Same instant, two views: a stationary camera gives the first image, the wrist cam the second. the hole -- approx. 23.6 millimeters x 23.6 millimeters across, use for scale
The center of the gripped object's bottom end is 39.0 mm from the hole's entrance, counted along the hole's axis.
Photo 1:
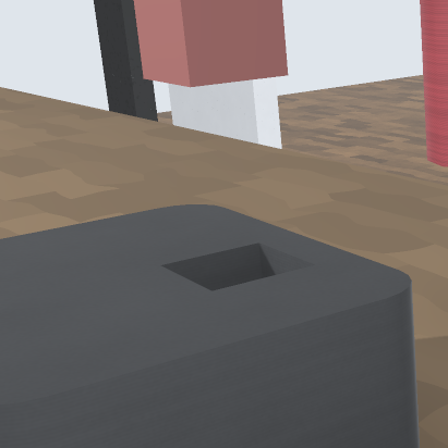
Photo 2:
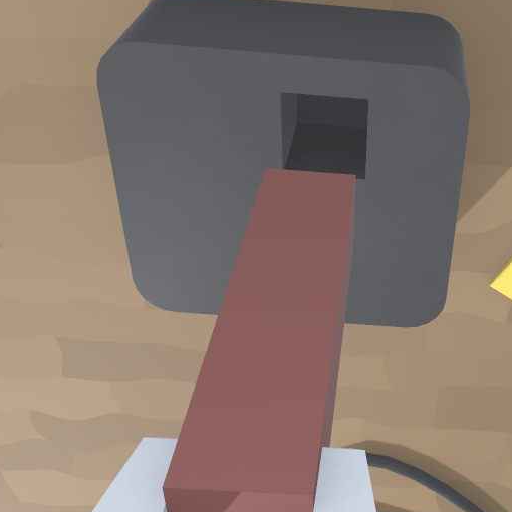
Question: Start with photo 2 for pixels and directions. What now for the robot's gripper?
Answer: It's lined up and straight, so slide it straight in.
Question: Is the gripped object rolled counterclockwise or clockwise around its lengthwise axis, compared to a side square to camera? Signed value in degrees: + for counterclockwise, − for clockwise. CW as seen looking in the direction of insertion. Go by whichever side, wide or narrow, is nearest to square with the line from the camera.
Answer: 11
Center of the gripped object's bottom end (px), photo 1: [215, 77]
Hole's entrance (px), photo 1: [237, 265]
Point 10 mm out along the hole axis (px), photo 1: [232, 219]
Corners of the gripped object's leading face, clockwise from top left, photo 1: [143, 78], [237, 68], [288, 75], [190, 87]
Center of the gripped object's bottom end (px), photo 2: [311, 210]
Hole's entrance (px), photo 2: [324, 137]
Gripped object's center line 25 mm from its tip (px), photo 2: [299, 268]
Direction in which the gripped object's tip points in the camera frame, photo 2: [0.00, -0.64, 0.77]
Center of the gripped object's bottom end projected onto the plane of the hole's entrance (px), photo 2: [326, 139]
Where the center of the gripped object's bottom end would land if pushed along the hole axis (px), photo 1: [235, 266]
